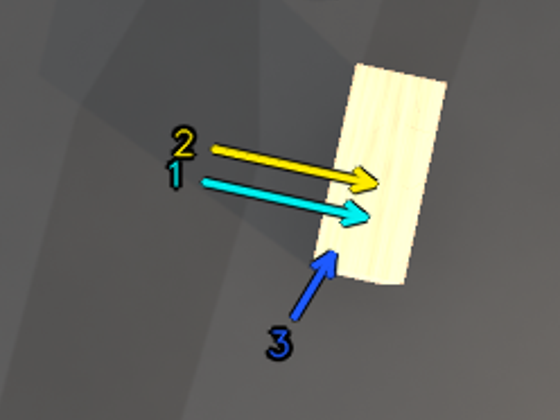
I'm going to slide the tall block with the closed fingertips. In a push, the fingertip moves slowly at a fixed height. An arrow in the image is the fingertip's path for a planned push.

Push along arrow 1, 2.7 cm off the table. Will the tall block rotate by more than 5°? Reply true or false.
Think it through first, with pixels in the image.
The push goes from (205, 182) to (364, 217).
In the image, it goes mostly right.
The center of mass is at (371, 186). Projected to the push's height, it's at (367, 192).
The push's line passes below the center of mass.
Pushing right, below the center of mass, turns it counterclockwise.
Answer: true
